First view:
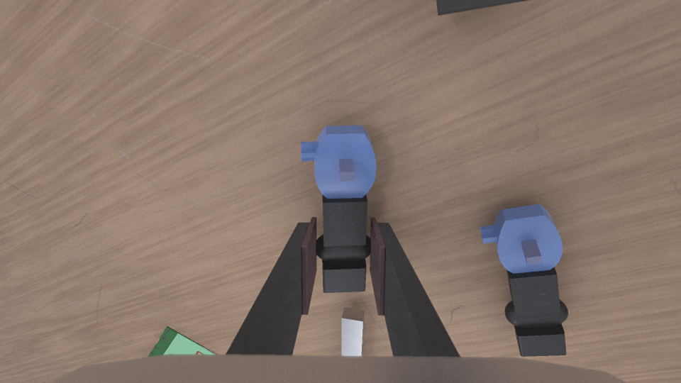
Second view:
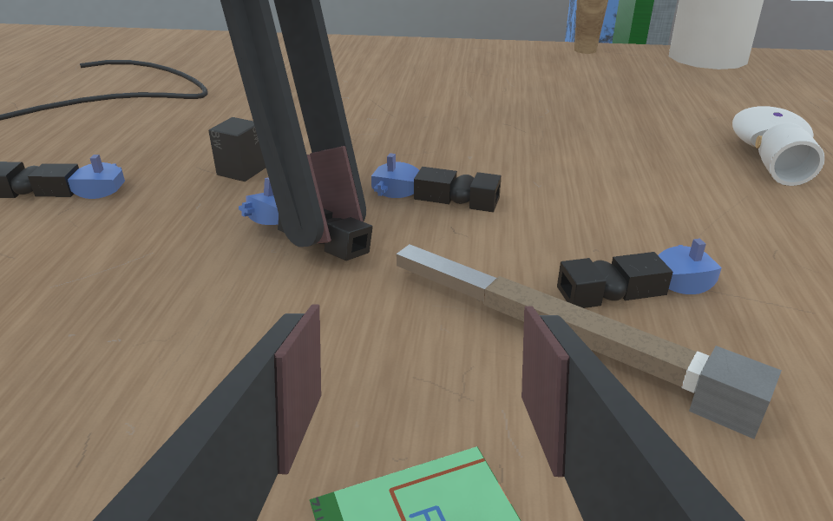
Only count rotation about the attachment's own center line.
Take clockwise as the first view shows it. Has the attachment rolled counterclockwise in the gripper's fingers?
Yes

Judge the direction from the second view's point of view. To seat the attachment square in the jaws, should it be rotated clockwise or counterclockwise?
Counterclockwise

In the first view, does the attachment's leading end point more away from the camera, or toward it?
Away

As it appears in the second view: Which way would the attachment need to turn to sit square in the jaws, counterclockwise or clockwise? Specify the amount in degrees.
Counterclockwise, 4°
